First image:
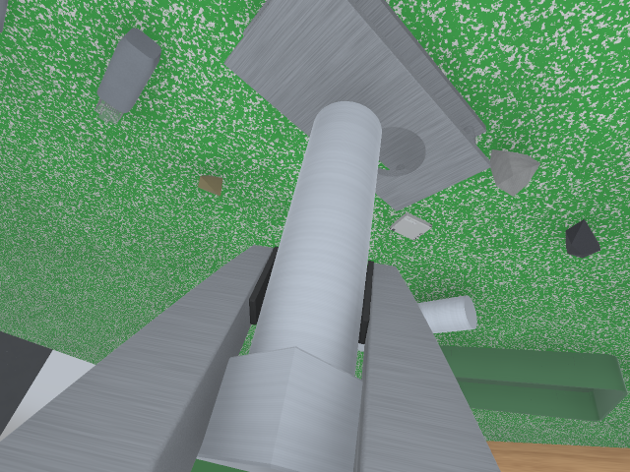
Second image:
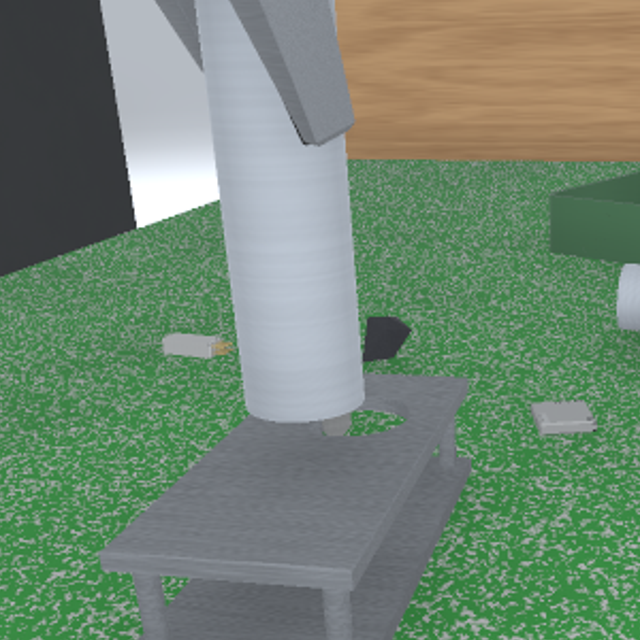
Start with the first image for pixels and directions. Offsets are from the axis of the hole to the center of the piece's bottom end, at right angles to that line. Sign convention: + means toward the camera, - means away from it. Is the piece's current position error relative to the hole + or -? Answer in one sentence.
The error is +.
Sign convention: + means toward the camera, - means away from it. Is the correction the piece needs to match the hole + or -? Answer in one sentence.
The correction is -.
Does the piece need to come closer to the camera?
No.
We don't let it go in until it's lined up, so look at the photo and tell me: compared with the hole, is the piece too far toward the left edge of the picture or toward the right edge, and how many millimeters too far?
Toward the left edge, 19 mm
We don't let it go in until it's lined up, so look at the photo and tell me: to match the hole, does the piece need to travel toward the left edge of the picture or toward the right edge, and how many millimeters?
Toward the right edge, 19 mm
